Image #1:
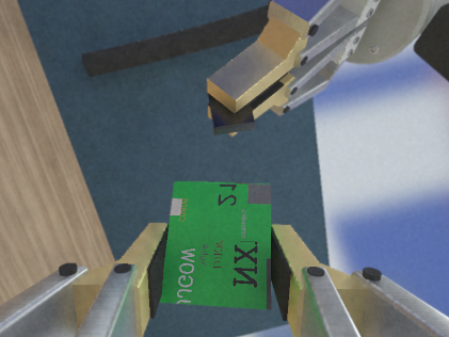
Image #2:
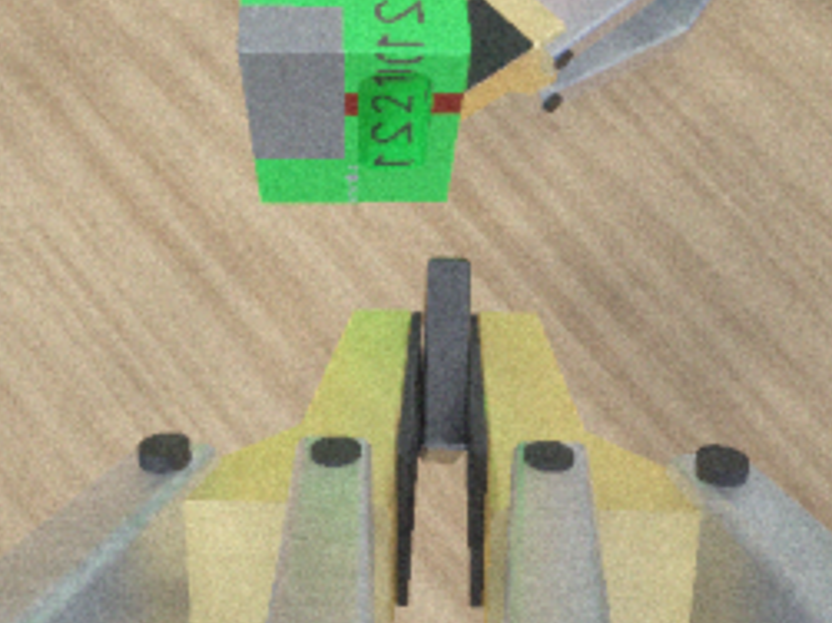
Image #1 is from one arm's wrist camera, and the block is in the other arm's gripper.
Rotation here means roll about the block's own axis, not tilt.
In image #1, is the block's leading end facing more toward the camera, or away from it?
toward
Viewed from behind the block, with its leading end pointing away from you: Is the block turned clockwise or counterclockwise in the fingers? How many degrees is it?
clockwise, 3°
